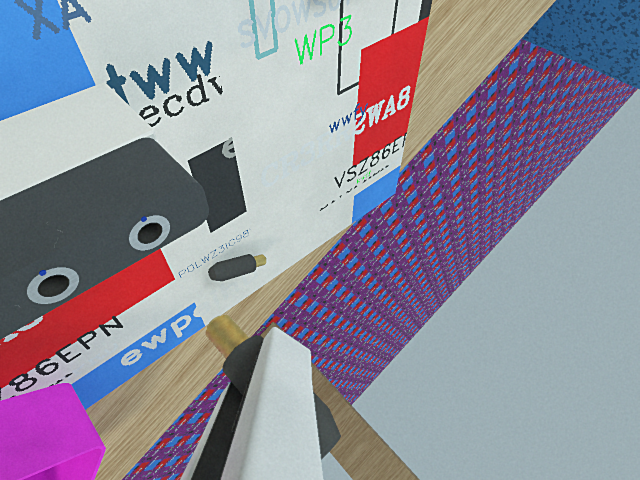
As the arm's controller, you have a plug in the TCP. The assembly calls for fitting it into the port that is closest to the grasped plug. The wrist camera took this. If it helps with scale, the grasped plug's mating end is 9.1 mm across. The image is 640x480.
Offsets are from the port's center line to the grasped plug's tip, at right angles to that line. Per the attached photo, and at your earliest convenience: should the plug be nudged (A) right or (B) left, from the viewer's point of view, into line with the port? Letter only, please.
A

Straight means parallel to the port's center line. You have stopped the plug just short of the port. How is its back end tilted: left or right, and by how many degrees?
Right, 2°

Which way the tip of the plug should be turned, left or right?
It should be turned to the right.

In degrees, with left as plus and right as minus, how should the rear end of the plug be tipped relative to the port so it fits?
+2°
